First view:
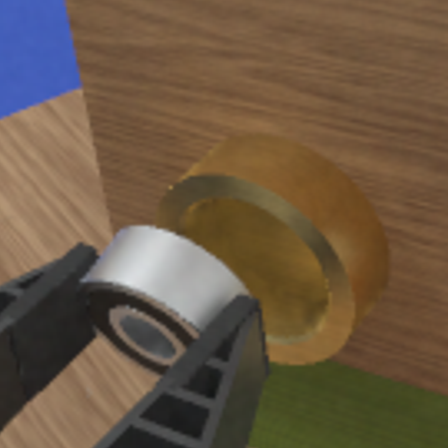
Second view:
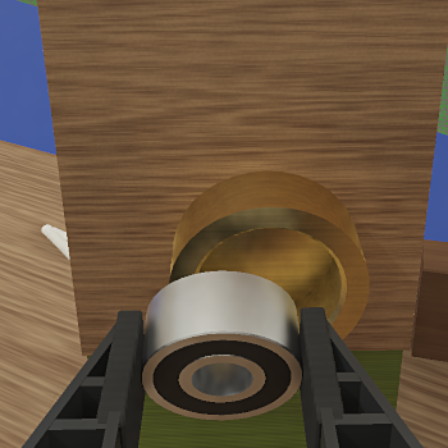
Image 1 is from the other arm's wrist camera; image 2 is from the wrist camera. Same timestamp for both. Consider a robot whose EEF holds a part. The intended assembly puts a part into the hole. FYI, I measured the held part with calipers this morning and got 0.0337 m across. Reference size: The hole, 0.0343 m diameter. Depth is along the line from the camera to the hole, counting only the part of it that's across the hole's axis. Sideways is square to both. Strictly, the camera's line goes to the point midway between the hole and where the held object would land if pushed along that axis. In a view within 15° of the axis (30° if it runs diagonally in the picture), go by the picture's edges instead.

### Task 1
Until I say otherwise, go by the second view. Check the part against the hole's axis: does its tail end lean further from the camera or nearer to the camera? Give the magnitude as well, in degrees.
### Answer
Further, 13 deg
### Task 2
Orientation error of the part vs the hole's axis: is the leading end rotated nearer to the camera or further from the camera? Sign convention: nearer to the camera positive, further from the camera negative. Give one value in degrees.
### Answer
13
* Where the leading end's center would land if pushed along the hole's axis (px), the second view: (221, 294)
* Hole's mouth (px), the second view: (269, 291)
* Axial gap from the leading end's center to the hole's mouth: 7.8 mm
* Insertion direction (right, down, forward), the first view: [0.54, -0.46, 0.71]
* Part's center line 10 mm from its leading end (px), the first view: (158, 320)
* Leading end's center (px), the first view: (184, 283)
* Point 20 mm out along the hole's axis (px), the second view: (275, 358)
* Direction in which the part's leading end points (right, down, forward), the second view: [-0.02, -0.59, 0.81]
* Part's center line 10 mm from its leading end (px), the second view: (222, 360)
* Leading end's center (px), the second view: (221, 318)
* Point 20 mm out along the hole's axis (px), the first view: (195, 333)
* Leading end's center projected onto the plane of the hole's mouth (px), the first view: (205, 261)
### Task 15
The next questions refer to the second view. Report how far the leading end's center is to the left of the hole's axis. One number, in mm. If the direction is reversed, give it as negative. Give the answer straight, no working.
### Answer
11.1
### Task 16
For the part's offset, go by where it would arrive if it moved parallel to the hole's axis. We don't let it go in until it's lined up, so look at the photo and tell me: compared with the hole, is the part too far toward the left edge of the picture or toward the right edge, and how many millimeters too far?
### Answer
Toward the left edge, 11.1 mm
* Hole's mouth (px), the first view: (250, 273)
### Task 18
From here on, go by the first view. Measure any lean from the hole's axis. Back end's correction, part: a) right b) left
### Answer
b
